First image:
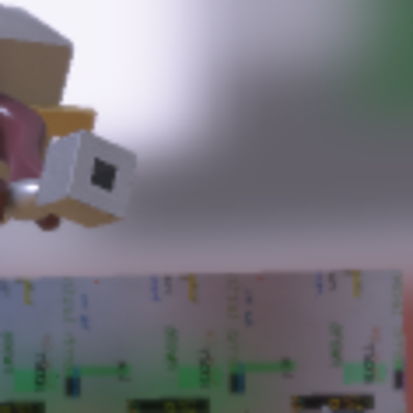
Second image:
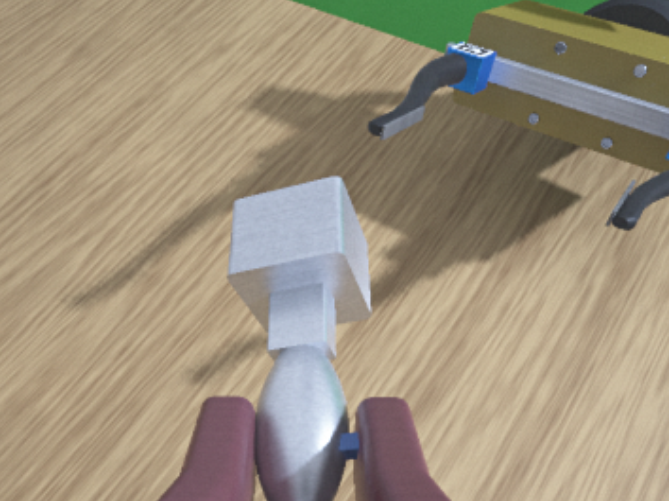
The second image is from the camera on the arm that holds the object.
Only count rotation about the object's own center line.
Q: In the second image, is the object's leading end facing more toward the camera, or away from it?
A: away

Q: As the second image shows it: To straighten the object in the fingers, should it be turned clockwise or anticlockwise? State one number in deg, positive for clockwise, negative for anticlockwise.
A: 19

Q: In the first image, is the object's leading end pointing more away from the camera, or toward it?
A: toward
